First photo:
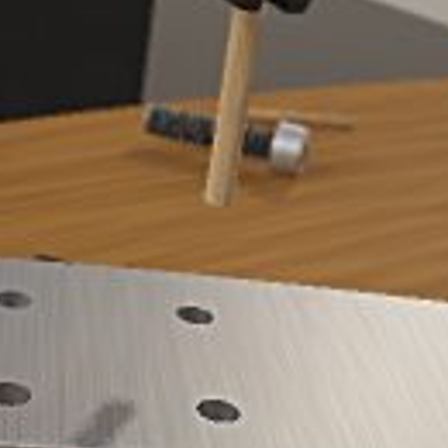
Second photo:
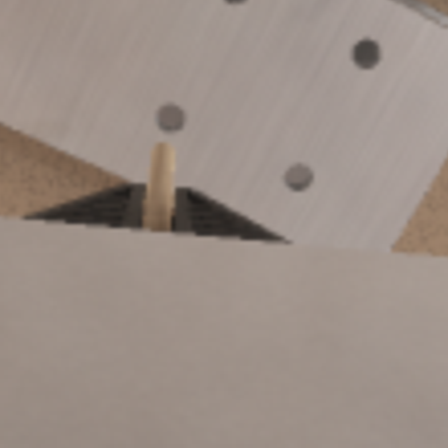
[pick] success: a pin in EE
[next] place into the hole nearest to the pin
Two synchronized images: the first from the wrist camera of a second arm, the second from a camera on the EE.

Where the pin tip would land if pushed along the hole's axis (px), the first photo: [199, 314]
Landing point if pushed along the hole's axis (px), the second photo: [166, 119]
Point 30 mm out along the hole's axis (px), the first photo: [226, 124]
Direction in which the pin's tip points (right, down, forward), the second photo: [0.07, -0.36, 0.93]
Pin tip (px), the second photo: [163, 153]
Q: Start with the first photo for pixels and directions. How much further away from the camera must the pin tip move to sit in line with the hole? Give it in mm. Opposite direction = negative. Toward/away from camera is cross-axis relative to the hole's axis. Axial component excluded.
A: -0.6
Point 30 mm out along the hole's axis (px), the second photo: [165, 178]
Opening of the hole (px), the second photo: [170, 118]
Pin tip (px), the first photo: [218, 201]
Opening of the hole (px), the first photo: [195, 315]
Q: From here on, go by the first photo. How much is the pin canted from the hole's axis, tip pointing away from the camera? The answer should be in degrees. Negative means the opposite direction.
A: 0
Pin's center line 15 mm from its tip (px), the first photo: [234, 102]
